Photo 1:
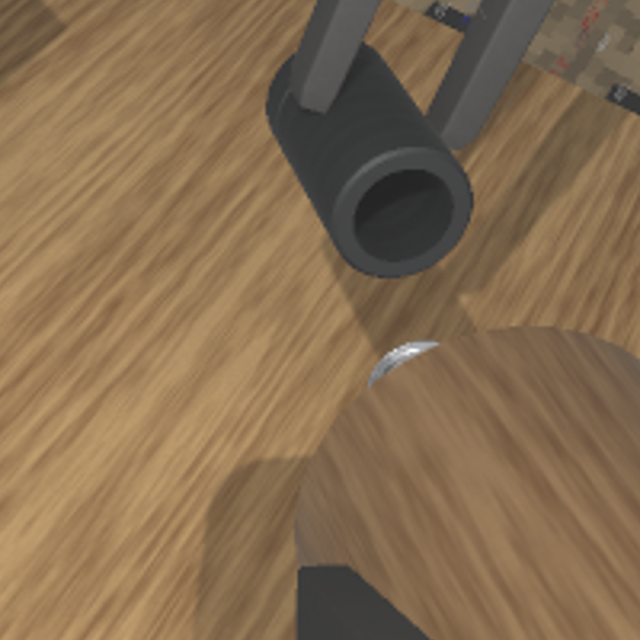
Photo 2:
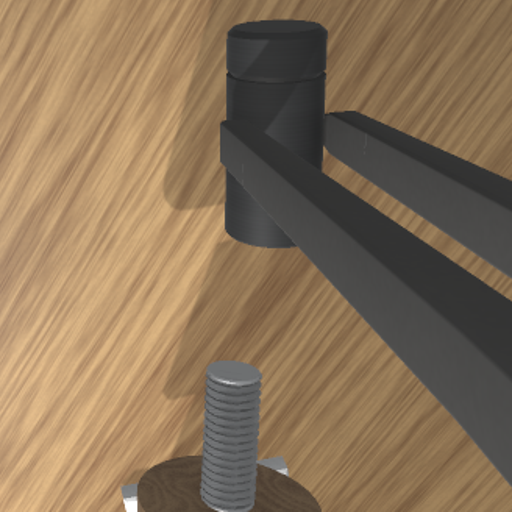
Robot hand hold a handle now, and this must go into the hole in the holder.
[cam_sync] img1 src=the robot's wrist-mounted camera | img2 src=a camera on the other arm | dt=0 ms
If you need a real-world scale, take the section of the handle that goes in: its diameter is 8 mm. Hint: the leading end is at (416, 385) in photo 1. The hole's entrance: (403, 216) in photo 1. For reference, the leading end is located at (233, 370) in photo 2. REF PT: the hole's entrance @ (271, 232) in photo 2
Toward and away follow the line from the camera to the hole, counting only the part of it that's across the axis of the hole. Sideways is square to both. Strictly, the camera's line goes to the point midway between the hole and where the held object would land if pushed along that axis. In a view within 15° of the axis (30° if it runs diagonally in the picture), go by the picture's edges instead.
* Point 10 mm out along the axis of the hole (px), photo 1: (435, 267)
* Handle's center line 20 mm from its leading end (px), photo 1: (489, 503)
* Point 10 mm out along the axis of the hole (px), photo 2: (270, 300)
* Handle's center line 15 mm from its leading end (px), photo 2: (229, 463)
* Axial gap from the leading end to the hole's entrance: 23.2 mm
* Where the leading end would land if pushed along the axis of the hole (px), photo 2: (235, 222)
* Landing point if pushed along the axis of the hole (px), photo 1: (344, 256)
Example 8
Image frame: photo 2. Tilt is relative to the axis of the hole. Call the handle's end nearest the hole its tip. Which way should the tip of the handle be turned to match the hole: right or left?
Left
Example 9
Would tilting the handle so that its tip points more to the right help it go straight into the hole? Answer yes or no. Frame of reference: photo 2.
no
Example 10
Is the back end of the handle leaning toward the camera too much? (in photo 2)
Yes
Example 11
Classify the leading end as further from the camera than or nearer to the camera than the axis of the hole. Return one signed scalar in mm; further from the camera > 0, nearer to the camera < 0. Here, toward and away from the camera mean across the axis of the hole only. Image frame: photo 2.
+3.3
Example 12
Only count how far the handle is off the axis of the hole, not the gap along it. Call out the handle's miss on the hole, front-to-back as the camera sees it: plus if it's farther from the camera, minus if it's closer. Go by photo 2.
+3.3 mm
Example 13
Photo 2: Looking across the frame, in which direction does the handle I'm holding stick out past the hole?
To the left.
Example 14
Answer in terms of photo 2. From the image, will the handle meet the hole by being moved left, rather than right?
No
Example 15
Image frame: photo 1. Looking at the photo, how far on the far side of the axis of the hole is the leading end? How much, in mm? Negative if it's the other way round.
+0.3
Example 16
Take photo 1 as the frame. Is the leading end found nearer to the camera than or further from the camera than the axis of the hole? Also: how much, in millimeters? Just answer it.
0.3 mm further
